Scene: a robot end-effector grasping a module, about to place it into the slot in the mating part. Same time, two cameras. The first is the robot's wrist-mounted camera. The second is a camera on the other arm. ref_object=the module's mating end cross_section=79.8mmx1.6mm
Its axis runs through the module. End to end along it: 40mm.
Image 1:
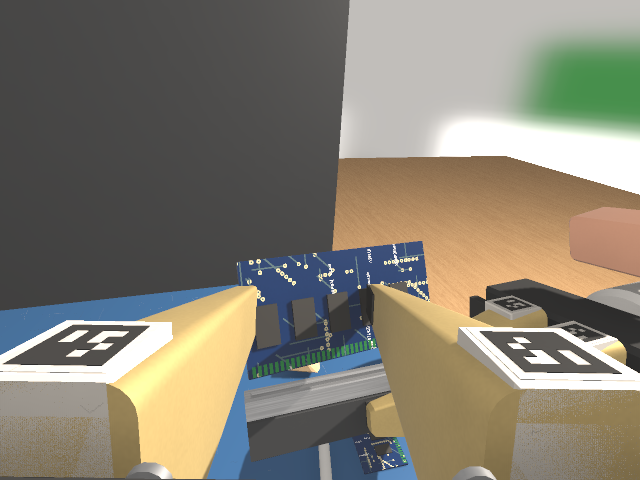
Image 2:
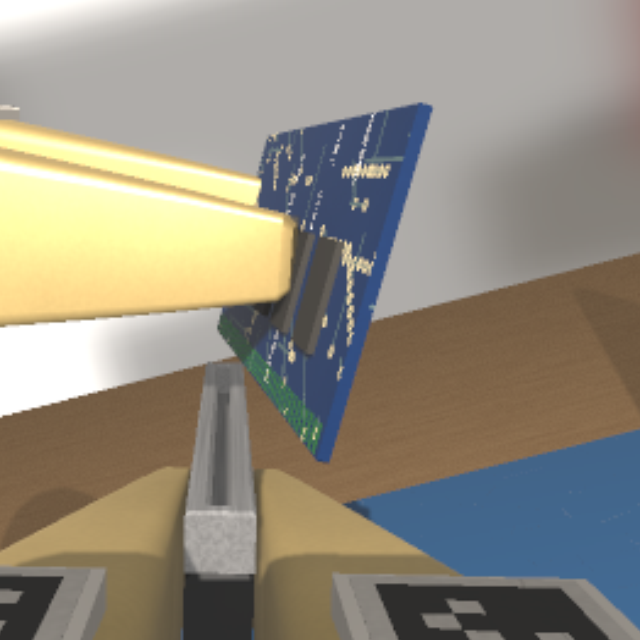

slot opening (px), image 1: [360, 373]
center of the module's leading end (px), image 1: [351, 353]
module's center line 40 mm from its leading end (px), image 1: [339, 251]
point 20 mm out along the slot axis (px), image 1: [358, 323]
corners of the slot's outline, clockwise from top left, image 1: [255, 392], [448, 353], [452, 356], [256, 396]
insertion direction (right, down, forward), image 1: [0.05, 0.98, 0.19]
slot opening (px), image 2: [223, 412]
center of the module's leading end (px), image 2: [256, 377]
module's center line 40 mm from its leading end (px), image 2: [324, 127]
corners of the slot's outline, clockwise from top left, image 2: [219, 365], [229, 365], [231, 499], [211, 499]
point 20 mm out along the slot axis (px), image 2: [226, 287]
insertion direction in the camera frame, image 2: [-0.03, 0.99, 0.17]
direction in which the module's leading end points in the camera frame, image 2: [-0.25, 0.95, 0.16]
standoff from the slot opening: 5.5 mm
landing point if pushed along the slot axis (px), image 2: [255, 411]
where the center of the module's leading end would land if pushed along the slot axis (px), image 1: [352, 366]

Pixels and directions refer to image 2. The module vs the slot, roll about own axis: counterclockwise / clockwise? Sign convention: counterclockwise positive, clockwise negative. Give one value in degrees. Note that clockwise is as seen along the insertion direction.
9

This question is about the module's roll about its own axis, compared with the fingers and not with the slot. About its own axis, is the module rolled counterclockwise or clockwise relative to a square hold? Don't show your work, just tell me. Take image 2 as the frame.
counterclockwise

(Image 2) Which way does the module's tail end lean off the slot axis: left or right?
right

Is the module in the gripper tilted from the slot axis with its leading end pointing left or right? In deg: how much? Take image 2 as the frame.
left, 13°

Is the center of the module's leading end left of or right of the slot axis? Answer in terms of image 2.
right

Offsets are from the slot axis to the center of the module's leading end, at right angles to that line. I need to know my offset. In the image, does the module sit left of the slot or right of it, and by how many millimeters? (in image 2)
Right of it, 5.1 mm

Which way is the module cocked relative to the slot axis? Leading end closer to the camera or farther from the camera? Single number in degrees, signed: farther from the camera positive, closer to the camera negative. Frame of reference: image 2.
0

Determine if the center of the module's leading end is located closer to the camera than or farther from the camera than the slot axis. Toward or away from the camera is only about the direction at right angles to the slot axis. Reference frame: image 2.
farther

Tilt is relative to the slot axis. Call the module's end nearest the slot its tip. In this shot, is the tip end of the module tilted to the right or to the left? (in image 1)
It's tilted to the right.

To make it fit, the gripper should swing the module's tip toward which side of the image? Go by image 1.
Left
